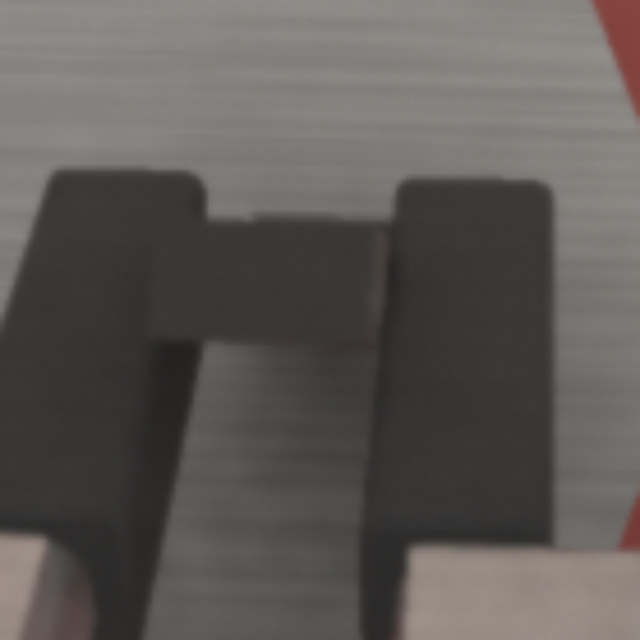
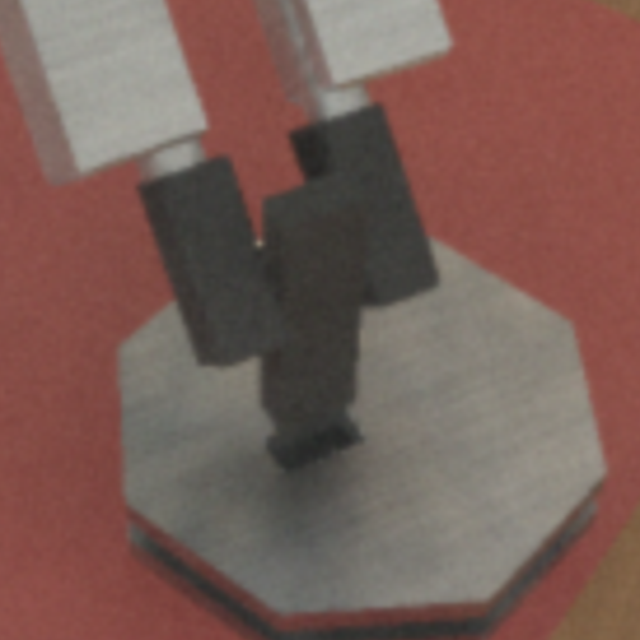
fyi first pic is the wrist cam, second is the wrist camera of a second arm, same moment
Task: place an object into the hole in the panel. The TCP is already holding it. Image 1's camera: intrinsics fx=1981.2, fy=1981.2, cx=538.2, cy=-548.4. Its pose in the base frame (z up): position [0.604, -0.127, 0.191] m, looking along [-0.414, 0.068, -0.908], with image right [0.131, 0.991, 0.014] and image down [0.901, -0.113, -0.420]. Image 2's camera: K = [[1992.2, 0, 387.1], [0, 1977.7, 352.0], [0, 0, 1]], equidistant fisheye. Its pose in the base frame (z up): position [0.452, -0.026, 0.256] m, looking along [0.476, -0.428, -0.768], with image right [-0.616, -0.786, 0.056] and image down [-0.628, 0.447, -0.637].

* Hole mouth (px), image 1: (334, 267)
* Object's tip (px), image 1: (325, 302)
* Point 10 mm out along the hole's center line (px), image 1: (324, 261)
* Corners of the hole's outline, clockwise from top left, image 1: (254, 217), (421, 221), (416, 319), (246, 314)
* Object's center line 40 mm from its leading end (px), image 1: (270, 282)
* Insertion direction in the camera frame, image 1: [-0.01, 0.42, 0.91]
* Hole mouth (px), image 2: (314, 437)
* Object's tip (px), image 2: (307, 403)
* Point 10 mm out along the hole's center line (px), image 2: (316, 397)
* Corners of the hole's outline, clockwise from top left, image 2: (262, 436), (342, 404), (366, 438), (285, 471)
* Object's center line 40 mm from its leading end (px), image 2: (315, 222)
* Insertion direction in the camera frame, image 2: [-0.06, 0.64, 0.77]
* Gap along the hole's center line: 5.3 mm
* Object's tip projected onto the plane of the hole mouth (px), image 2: (306, 424)
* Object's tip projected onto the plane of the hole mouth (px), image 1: (330, 304)
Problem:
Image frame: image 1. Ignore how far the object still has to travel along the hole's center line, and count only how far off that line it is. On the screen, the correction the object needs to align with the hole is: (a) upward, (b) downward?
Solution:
(a) upward
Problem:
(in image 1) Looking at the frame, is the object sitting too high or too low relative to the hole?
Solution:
Too low
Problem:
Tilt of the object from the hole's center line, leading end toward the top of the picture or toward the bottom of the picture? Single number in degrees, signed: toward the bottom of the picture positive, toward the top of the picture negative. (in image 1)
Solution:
0
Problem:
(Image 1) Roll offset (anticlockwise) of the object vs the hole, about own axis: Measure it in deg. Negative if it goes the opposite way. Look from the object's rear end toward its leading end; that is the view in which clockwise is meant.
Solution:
0
